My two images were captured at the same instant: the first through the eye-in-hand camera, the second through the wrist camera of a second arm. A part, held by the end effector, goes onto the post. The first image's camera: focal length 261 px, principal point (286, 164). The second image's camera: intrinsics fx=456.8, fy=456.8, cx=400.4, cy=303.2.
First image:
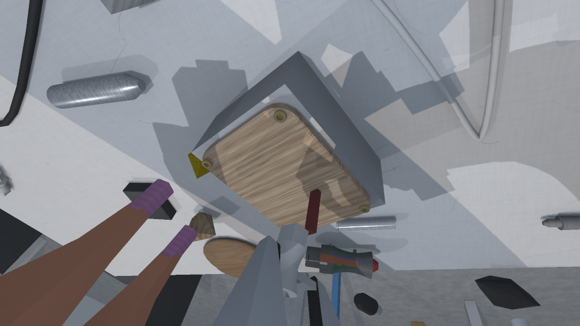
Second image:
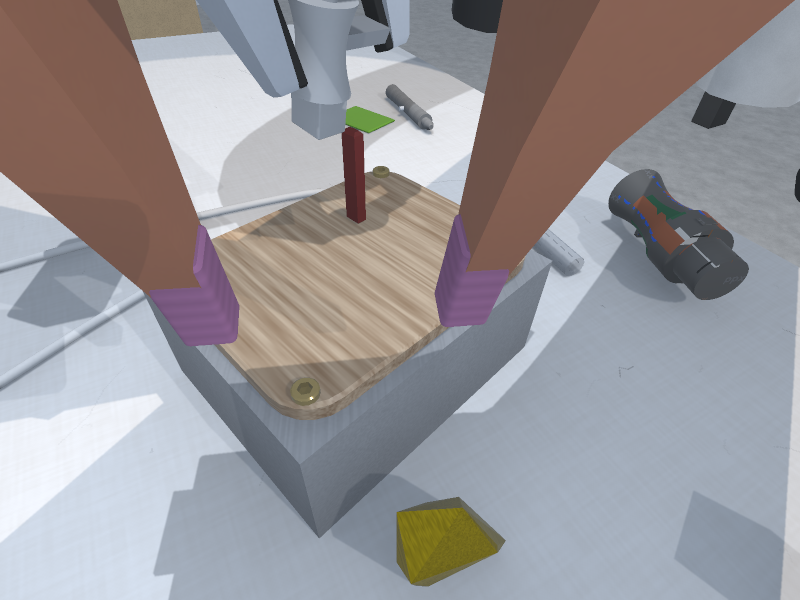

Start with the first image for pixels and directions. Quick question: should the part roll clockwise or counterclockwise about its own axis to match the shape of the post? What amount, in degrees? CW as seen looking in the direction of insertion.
2° clockwise
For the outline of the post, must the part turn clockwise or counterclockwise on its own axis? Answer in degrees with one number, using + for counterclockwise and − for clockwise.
-2
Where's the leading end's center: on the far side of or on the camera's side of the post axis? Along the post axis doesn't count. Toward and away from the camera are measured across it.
camera's side
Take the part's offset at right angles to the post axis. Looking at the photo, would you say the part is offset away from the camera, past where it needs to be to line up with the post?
No
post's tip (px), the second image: (352, 129)
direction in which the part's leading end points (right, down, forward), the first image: [0.25, -0.76, 0.61]
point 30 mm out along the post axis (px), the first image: (301, 299)
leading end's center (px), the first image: (295, 228)
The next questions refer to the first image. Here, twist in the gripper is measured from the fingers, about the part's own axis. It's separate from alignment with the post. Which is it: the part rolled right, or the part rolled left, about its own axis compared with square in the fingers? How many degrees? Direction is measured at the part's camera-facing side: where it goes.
0°
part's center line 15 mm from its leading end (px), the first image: (286, 261)
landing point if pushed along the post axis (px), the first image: (296, 221)
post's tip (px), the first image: (310, 233)
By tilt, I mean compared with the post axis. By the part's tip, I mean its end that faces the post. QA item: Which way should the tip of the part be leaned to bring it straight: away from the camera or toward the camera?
The tip should be leaned 8° away from the camera.
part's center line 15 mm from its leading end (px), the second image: (320, 60)
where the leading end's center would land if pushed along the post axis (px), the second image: (319, 141)
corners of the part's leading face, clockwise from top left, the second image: (290, 121), (317, 114), (345, 132), (318, 141)
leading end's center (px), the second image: (318, 127)
